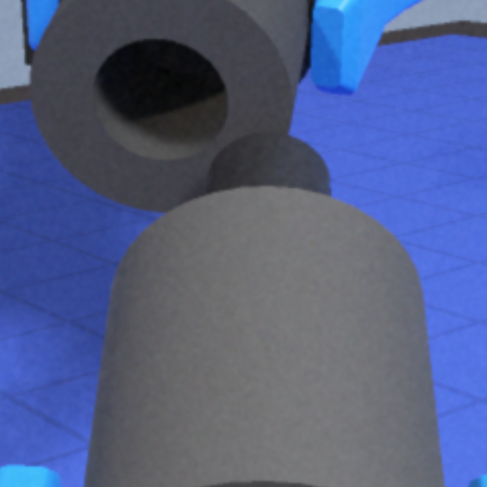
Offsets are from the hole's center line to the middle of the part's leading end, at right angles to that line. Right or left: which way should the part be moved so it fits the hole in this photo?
left

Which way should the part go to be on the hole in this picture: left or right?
left

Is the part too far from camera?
Yes

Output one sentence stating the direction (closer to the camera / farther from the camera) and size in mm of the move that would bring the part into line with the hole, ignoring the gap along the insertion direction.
Move it 4.3 mm closer to the camera.

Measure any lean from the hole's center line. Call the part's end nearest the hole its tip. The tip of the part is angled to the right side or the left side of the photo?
It is angled to the left side.

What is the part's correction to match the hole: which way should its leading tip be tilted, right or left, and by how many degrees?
Right, 7 degrees

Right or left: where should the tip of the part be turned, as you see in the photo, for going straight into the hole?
right

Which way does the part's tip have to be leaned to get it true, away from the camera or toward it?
Away

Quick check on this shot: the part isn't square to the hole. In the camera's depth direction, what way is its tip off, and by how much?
Toward the camera, 5°

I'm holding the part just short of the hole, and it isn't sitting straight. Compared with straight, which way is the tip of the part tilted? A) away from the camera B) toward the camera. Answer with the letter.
B
